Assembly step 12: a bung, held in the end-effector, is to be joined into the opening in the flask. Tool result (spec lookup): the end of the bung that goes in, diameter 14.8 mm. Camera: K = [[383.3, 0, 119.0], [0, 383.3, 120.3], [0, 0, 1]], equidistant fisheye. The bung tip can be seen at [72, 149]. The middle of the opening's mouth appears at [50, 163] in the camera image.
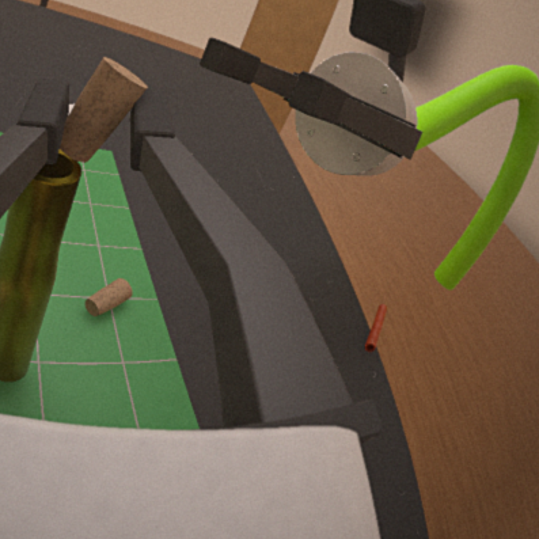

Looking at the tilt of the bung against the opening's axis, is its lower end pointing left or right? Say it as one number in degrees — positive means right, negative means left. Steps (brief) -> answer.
Lower end at [72, 149]
20 mm back along its center line: [107, 98]
If it were straight, that would be at [88, 92]
The difference has a component of 20.4 px right
At about 3.38 px/mm, that's 20.4 / 3.38 = 6.0 mm
Its top leans asin(6.0 / 20) = 17° that way, so its lower end points left
=> -17
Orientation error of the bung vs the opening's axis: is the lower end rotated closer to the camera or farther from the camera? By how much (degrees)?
Closer, 8°
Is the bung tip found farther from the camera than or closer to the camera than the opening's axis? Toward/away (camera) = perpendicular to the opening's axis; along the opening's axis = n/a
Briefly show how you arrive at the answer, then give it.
Lower end at [72, 149], opening at [50, 163]
Gap along the axis ≈ 4.1 mm
Pushed straight in, it lands at [69, 160]
Its miss has a component of 8.2 px farther from the camera
Scale that way ≈ 1.73 px/mm
Offset = 8.2 / 1.73 = 4.7 mm
=> Farther
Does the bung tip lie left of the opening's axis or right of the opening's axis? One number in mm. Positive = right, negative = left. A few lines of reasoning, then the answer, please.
Lower end at [72, 149], opening at [50, 163]
Gap along the axis ≈ 4.1 mm
Pushed straight in, it lands at [69, 160]
Its miss has a component of 17.7 px right
Scale that way ≈ 3.19 px/mm
Offset = 17.7 / 3.19 = 5.5 mm
=> +5.5
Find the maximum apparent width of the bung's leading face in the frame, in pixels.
40 px
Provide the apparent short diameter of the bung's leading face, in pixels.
14 px
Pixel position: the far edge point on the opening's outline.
[53, 151]
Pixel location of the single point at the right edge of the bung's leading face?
[89, 159]
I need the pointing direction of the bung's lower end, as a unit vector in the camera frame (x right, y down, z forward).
[-0.56, 0.79, 0.24]
